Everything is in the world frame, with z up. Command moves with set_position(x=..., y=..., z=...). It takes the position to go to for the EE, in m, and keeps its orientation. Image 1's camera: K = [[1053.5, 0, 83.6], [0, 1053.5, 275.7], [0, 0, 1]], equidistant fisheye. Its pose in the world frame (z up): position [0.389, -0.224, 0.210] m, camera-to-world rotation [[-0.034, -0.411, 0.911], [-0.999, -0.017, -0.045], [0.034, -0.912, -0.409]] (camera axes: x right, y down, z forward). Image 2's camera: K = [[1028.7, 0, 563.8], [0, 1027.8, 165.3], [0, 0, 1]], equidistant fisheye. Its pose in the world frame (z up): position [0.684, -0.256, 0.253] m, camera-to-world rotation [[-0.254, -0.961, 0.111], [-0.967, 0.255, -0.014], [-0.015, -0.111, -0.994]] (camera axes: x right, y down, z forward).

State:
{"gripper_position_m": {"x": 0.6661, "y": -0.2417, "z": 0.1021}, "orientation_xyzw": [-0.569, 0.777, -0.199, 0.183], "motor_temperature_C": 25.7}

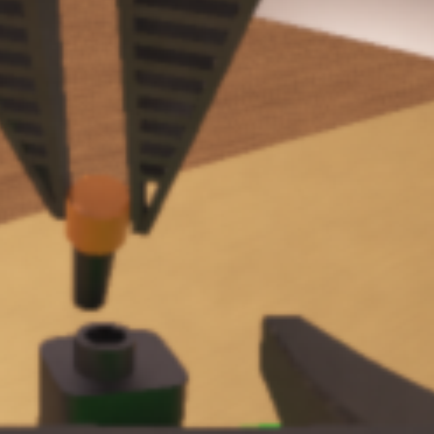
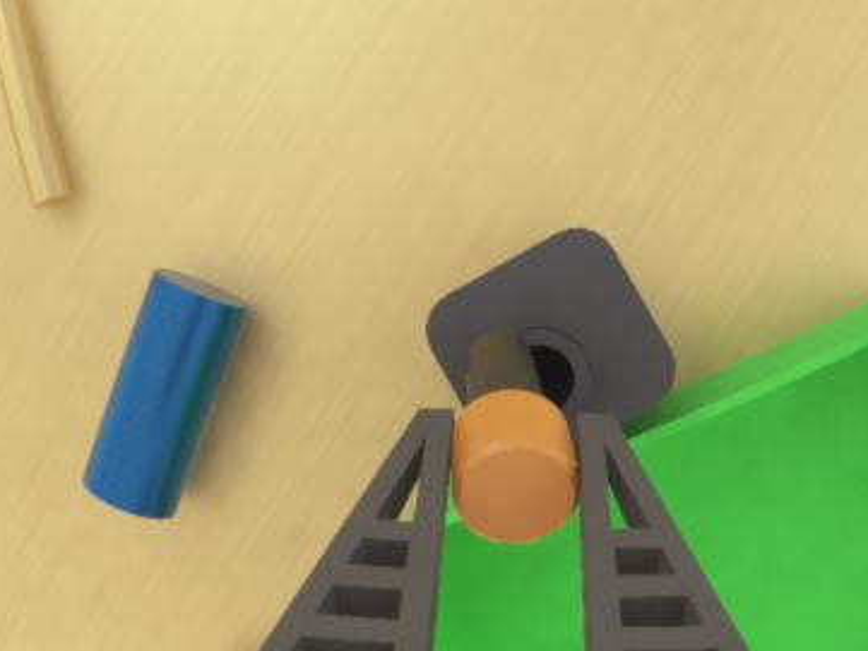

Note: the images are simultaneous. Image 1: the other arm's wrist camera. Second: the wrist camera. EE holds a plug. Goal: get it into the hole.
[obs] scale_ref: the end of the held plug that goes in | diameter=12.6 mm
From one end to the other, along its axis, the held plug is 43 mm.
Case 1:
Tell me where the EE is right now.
{"x": 0.6661, "y": -0.2417, "z": 0.1021}

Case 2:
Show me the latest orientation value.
[-0.569, 0.777, -0.199, 0.183]

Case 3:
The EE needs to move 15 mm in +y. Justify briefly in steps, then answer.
Now at {"x": 0.6661, "y": -0.2417, "z": 0.1021}
Move by {"x": 0.0000, "y": 0.0150, "z": 0.0000}
x: 0.6661 + 0.0000 = 0.6661
y: -0.2417 + 0.0150 = -0.2267
z: 0.1021 + 0.0000 = 0.1021
Answer: set_position(x=0.6661, y=-0.2267, z=0.1021)

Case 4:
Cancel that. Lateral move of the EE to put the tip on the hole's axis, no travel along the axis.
set_position(x=0.6599, y=-0.2467, z=0.1021)
